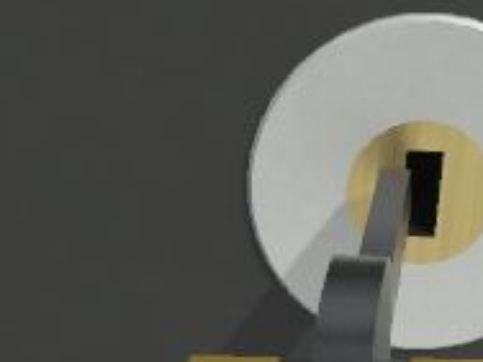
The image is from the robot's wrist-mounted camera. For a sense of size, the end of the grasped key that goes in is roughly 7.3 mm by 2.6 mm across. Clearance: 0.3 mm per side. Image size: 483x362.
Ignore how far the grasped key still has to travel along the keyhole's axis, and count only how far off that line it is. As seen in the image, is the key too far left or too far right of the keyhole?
Too far left
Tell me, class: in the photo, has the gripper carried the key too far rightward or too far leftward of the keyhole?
It has carried it too far leftward.
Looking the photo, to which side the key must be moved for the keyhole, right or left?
Right
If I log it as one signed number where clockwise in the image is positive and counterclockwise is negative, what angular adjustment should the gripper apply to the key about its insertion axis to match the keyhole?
3°
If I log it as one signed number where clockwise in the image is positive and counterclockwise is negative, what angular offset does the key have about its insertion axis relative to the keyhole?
-3°
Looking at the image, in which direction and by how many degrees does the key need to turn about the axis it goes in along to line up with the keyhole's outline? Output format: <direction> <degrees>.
clockwise 3
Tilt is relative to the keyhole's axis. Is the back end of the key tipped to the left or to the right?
left
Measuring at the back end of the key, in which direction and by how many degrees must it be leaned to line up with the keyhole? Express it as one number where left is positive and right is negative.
-4°
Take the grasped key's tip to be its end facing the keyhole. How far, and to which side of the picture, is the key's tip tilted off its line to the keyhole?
4° to the right
